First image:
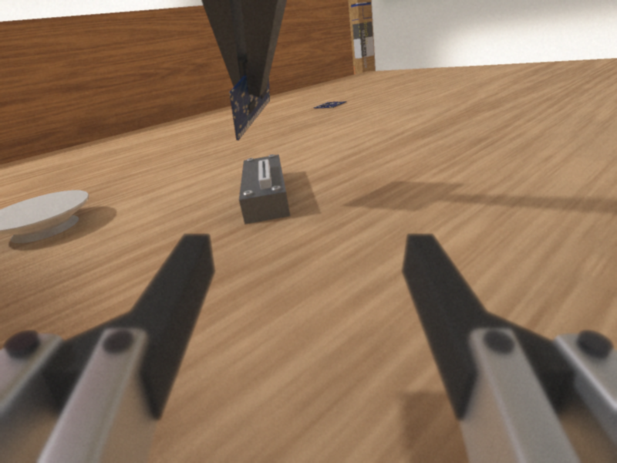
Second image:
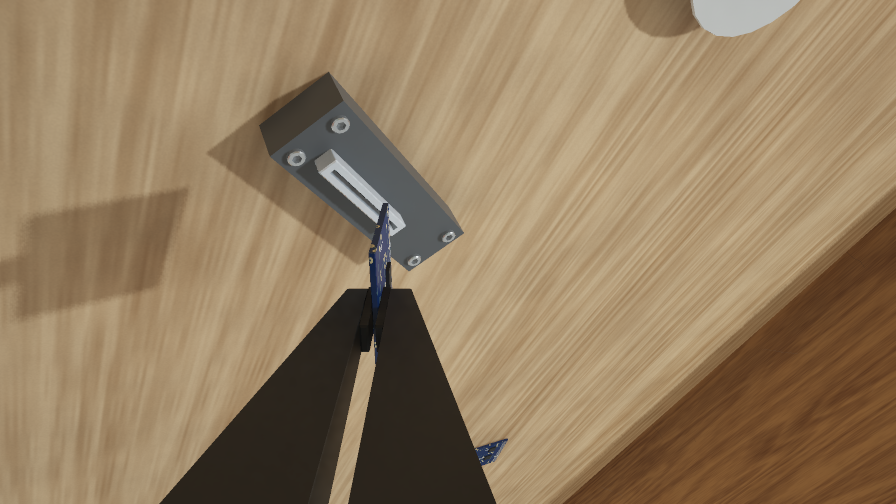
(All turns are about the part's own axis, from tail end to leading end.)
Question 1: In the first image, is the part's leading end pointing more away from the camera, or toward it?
Away

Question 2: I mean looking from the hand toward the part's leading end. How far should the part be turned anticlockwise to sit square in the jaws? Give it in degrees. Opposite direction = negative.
0
